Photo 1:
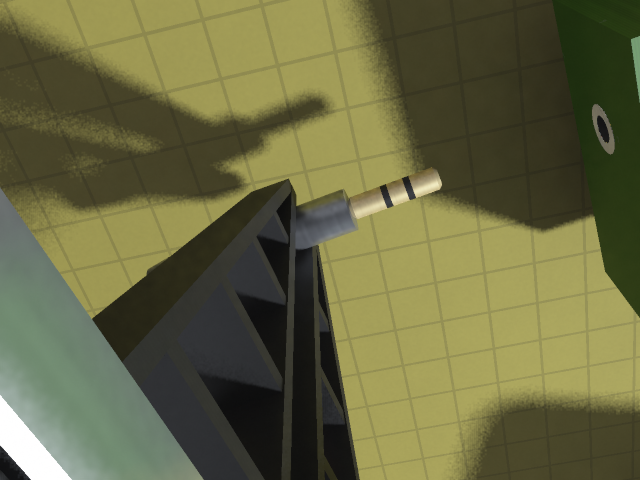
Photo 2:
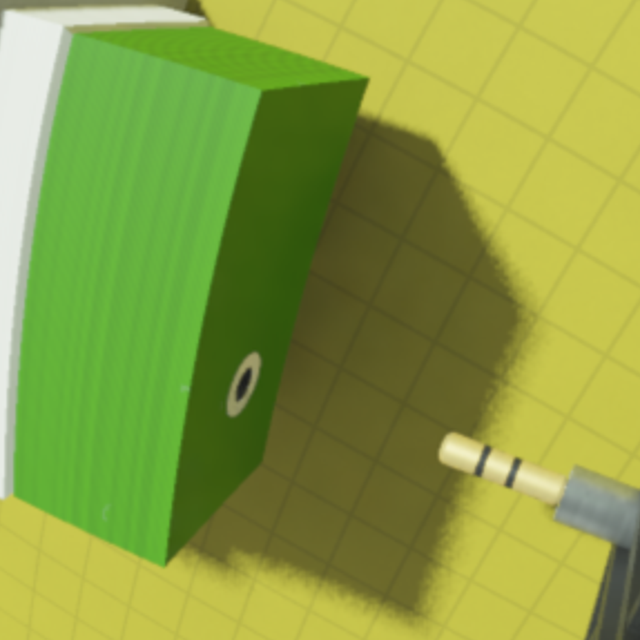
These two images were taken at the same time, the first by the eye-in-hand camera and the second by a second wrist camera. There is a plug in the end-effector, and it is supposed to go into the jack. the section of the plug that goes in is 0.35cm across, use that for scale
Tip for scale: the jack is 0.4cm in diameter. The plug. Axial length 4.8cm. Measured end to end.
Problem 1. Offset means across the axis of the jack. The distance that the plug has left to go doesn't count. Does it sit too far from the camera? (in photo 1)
Yes.
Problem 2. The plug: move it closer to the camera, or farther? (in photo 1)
Closer
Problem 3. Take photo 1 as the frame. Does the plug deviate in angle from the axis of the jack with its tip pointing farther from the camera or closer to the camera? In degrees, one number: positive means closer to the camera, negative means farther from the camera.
0
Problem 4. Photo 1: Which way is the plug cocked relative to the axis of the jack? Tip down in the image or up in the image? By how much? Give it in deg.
up, 1°
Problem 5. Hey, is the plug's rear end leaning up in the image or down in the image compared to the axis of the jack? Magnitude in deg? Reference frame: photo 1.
down, 1°
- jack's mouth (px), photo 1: [603, 129]
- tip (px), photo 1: [439, 177]
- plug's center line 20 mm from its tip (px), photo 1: [313, 222]
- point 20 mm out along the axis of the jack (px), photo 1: [461, 178]
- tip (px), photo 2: [443, 445]
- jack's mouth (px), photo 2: [243, 384]
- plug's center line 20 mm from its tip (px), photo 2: [614, 512]
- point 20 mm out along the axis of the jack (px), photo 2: [409, 452]
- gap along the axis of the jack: 22.8 mm
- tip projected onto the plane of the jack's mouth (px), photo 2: [257, 370]
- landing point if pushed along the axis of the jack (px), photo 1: [594, 123]
